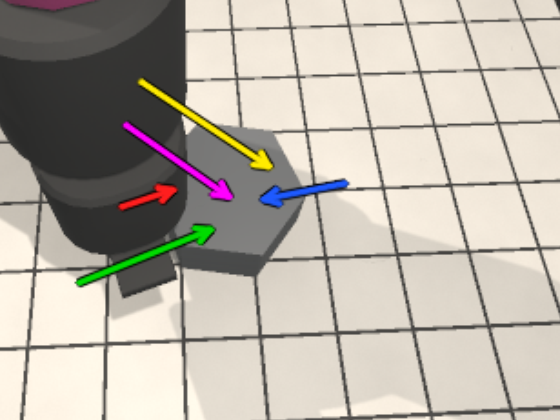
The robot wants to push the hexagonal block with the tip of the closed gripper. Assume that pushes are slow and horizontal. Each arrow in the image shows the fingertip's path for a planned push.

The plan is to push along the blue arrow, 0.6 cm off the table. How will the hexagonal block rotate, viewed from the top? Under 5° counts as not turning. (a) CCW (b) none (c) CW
b

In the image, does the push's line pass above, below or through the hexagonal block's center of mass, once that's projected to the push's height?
Through it

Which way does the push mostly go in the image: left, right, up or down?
left

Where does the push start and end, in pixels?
From [344, 183] to [263, 199]
